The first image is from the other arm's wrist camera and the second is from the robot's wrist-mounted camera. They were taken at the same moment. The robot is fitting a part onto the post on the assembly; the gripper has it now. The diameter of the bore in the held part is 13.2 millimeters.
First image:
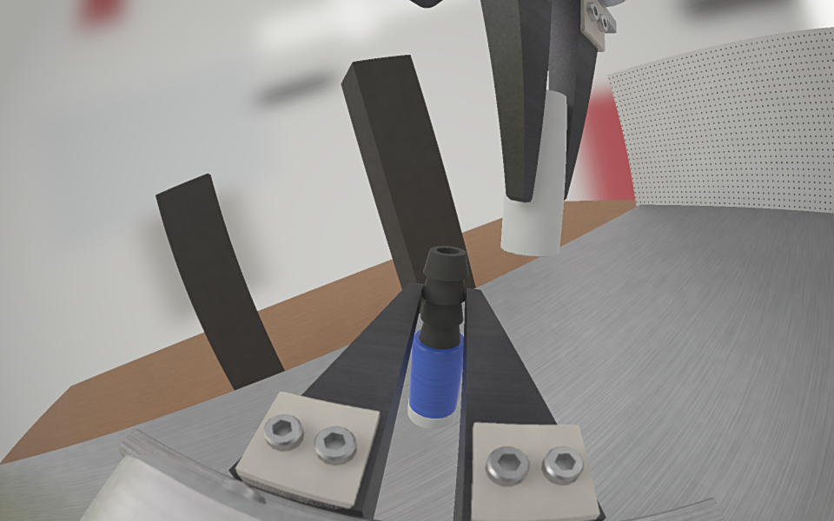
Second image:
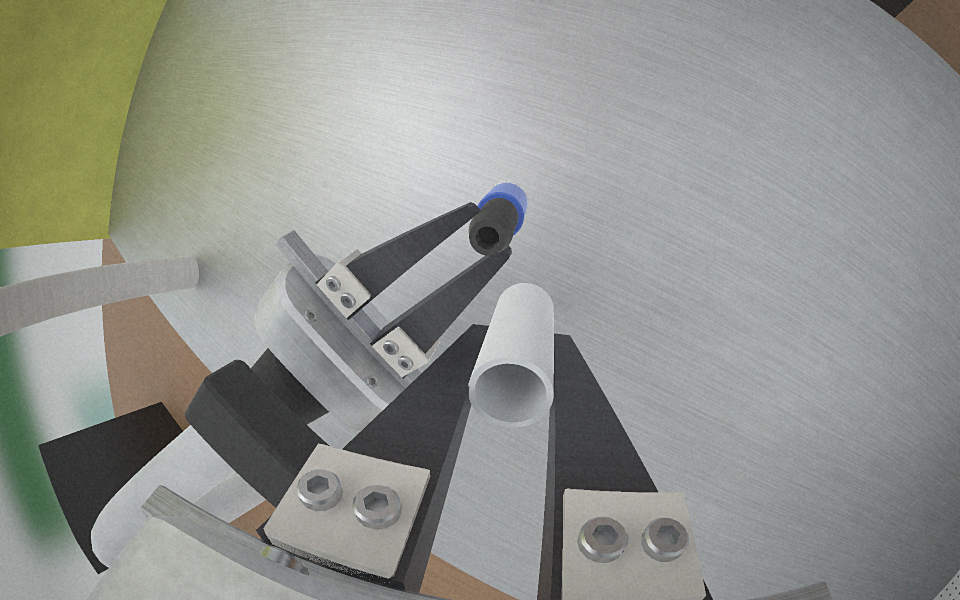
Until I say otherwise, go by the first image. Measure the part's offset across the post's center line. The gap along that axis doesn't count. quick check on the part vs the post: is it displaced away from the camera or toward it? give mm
toward the camera, 1.0 mm

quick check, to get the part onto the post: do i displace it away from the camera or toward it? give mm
away from the camera, 1.0 mm

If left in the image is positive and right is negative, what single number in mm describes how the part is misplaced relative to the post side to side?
-21.9 mm

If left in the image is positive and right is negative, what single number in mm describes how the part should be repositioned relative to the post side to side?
+21.9 mm

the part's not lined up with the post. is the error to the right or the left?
to the right

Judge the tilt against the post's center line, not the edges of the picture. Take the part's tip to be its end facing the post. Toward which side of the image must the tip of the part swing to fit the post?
Left
